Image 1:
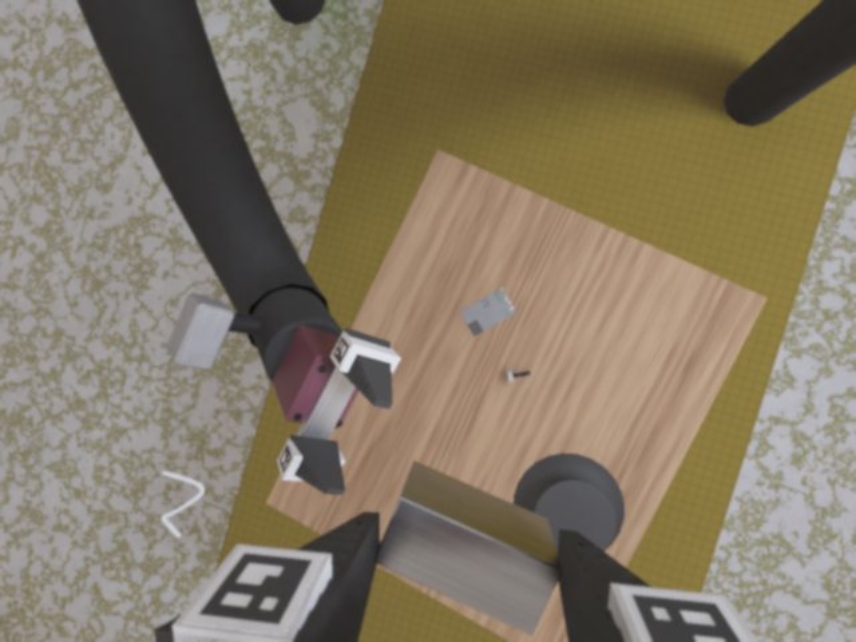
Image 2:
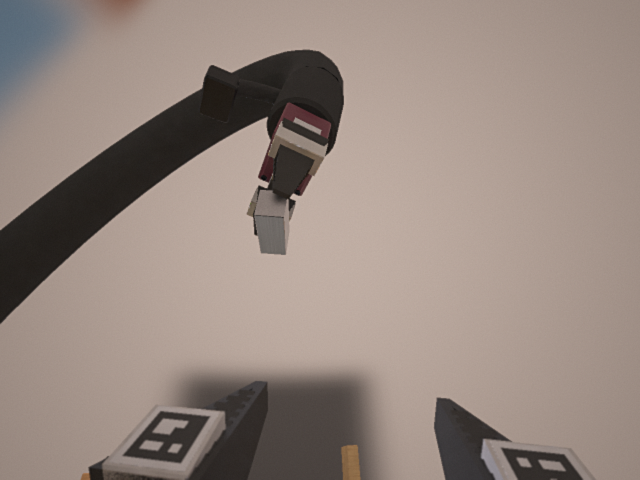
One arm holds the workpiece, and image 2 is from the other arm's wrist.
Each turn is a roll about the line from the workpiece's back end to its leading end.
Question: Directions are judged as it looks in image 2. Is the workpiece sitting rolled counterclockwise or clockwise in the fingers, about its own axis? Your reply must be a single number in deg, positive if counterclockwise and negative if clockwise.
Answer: 20

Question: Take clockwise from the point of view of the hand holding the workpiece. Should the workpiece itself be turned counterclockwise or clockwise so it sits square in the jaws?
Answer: counterclockwise

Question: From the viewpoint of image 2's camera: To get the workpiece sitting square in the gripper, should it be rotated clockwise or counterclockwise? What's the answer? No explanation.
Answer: clockwise

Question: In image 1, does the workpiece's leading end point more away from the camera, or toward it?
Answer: away
